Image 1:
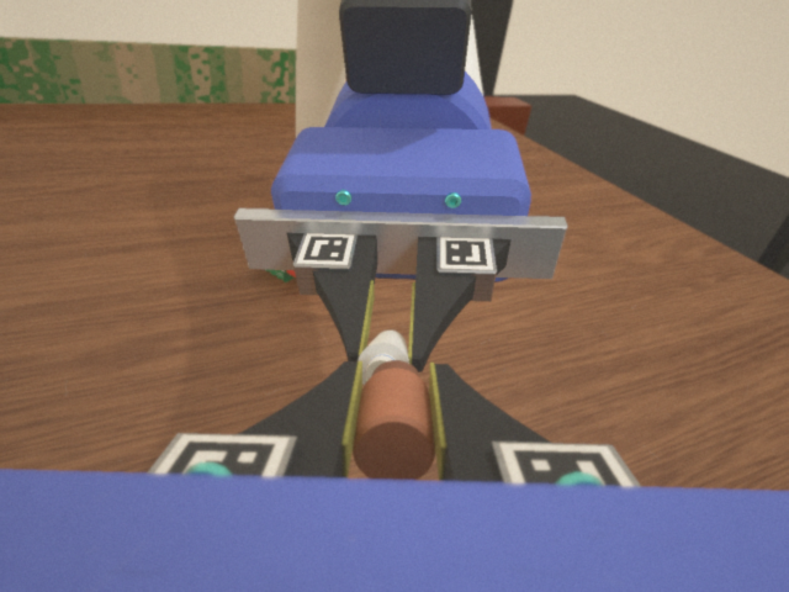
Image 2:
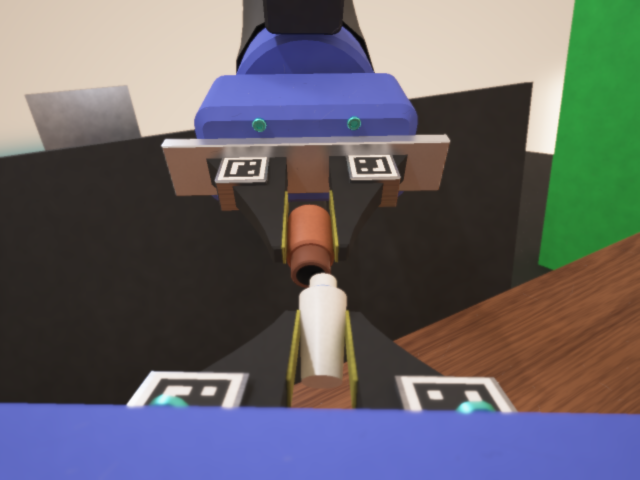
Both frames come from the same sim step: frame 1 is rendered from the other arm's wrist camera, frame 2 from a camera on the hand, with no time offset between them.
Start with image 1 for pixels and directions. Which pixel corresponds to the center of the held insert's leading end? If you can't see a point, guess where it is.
x=381, y=375

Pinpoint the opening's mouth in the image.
x=395, y=382

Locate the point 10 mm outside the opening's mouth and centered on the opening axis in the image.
x=396, y=361

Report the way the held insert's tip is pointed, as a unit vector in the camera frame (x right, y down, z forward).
[-0.06, 0.13, -0.99]

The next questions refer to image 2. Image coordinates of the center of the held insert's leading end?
x=323, y=280

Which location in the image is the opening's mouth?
x=310, y=275

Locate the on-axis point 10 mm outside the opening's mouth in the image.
x=311, y=303

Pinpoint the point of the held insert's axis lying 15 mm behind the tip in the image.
x=322, y=331

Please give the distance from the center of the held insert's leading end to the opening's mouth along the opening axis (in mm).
2.4

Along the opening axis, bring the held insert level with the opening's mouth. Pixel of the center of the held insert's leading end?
x=322, y=274

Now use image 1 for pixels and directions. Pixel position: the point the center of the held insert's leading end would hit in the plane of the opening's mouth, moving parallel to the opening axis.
x=380, y=380

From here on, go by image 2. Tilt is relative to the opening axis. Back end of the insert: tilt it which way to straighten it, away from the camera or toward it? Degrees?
Toward the camera, 11°

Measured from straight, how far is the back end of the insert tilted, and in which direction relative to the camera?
11°, away from the camera

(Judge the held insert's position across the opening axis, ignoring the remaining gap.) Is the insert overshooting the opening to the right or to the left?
right

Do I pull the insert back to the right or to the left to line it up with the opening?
left

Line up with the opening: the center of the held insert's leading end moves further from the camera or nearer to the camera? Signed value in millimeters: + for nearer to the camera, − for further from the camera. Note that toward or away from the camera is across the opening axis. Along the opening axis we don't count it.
-0.3

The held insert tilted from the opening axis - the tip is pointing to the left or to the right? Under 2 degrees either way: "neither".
right

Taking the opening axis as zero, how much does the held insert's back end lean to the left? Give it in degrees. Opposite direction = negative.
3

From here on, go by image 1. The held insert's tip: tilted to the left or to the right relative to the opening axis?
left

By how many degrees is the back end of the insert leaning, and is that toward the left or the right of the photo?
3°, toward the right.
